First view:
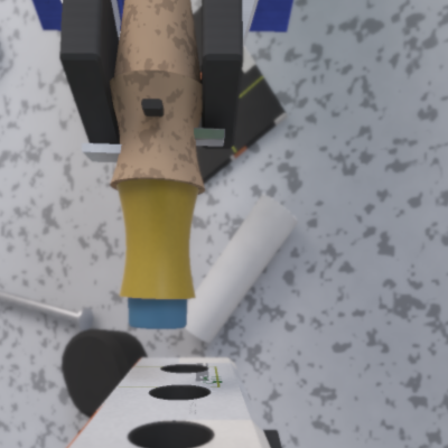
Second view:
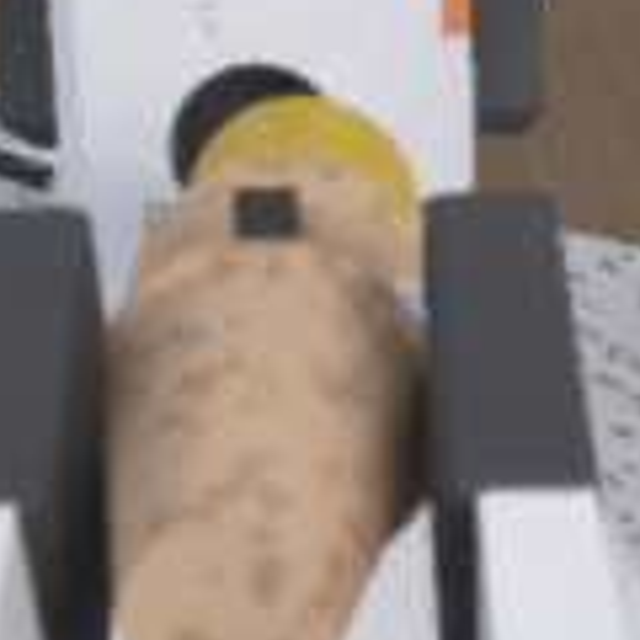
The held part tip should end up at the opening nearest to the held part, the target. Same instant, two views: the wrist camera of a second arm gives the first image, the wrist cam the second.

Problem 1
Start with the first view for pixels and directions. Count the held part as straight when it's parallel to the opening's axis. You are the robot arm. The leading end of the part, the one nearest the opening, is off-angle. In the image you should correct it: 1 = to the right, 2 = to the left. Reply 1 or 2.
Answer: 1

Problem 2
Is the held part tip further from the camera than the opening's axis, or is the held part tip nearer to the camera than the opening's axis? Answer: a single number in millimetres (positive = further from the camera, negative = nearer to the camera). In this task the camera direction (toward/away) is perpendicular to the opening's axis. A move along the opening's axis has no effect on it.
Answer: -1

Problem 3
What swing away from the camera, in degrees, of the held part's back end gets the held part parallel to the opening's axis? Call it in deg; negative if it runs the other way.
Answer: 1

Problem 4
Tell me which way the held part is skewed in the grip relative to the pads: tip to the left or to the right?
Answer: Left
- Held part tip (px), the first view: (157, 325)
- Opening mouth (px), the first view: (179, 391)
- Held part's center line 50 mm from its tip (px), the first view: (158, 8)
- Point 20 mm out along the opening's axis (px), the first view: (178, 290)
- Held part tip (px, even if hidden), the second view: (308, 185)
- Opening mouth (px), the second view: (256, 149)
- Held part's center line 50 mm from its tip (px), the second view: (245, 531)
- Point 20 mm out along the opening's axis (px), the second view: (242, 237)
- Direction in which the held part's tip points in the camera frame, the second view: [0.07, -0.21, 0.98]
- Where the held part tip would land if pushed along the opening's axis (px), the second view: (311, 130)
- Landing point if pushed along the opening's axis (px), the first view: (159, 393)
